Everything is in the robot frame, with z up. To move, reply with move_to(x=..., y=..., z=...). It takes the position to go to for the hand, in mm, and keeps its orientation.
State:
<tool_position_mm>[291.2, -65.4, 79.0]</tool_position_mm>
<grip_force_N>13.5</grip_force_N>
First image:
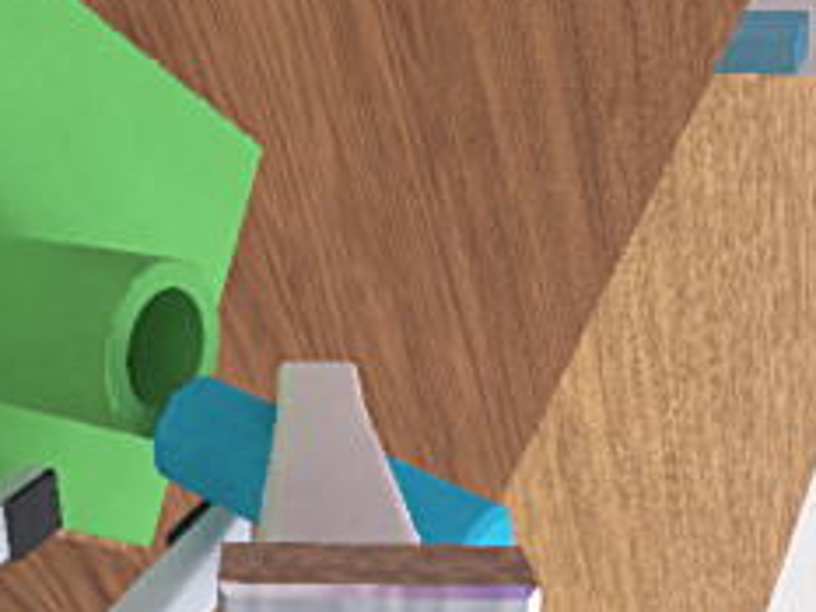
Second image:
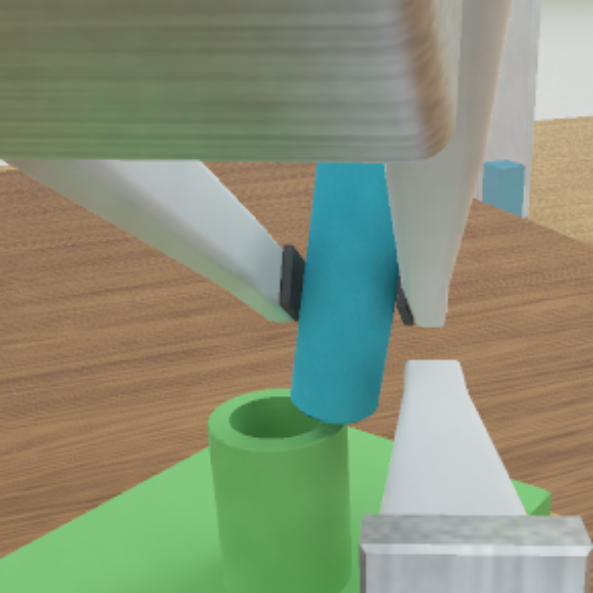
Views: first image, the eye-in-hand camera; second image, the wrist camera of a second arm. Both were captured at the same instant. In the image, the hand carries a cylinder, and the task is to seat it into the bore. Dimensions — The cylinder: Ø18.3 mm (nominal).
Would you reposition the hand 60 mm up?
move_to(x=291.2, y=-65.4, z=139.0)
